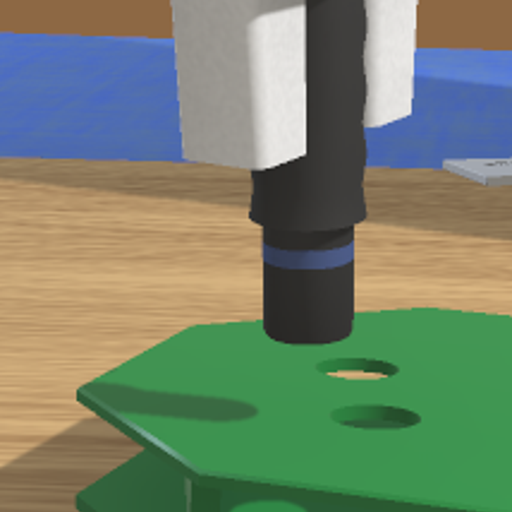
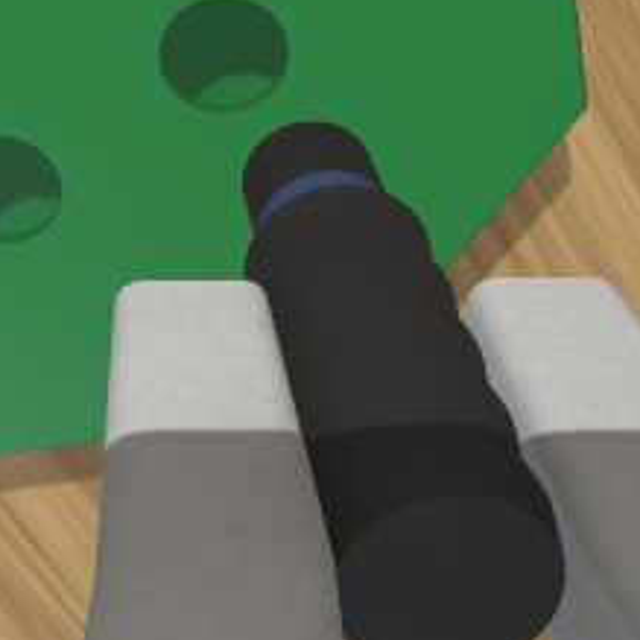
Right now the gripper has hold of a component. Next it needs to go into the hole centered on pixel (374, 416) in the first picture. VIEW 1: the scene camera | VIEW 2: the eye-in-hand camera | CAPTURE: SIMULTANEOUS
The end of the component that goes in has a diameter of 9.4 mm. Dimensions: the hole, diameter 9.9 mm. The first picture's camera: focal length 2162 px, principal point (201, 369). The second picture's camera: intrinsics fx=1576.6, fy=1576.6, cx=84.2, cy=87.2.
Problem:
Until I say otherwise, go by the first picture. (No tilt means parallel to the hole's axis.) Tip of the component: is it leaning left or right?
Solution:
Right.

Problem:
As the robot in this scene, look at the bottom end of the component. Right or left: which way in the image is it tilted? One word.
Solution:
right

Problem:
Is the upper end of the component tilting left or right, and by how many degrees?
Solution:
Left, 2 degrees

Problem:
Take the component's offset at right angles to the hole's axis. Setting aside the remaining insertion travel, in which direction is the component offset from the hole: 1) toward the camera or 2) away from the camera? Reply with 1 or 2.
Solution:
1

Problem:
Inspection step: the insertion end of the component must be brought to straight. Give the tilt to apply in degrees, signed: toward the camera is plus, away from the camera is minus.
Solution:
5°

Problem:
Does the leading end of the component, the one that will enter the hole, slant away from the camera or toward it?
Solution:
away

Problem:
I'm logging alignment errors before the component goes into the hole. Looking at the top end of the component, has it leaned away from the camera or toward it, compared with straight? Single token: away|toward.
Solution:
toward

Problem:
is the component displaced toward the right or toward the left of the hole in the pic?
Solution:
toward the left

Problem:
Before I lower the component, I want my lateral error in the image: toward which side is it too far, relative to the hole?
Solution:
The left.
